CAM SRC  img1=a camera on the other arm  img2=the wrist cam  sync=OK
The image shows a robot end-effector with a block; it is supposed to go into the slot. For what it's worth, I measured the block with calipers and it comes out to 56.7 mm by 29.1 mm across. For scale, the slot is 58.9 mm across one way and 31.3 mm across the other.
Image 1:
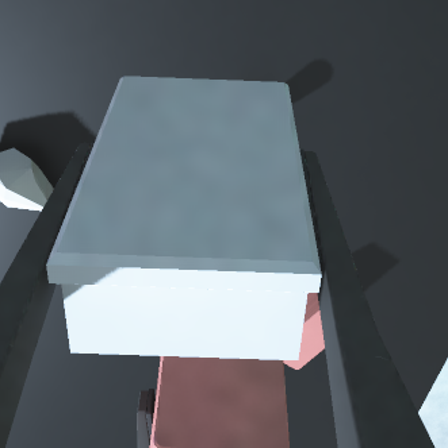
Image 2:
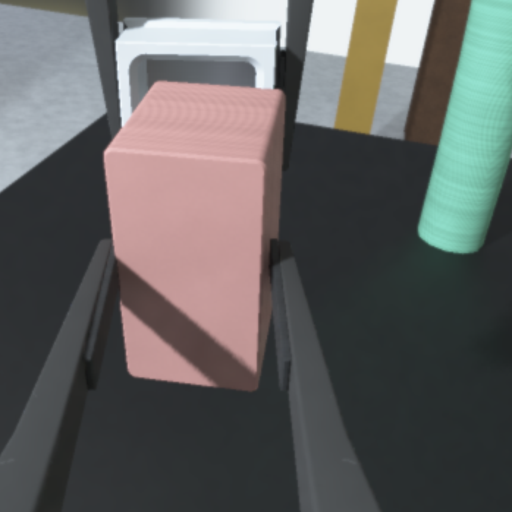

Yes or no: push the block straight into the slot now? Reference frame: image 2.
No. Swing the block's rear end 6 deg to the right and 5 deg nearer to the camera, pivoting on its leading end. Move the block 7 mm to the left and 6 mm further from the camera. Then guide it straight in.
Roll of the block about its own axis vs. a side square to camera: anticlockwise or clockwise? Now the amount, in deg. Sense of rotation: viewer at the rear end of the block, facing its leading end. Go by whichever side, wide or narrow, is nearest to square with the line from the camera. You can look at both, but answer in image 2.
Anticlockwise, 17 deg
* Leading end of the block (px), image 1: (224, 339)
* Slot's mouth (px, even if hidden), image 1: (195, 236)
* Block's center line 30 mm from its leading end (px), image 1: (208, 408)
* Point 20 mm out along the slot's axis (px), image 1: (194, 300)
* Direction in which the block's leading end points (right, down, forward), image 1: [0.16, -0.81, -0.56]
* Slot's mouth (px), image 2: (197, 167)
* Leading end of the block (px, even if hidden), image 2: (219, 197)
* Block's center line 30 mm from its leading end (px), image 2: (192, 272)
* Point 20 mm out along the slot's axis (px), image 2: (190, 199)
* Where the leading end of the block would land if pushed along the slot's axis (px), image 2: (225, 152)
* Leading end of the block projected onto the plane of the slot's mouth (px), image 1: (229, 251)
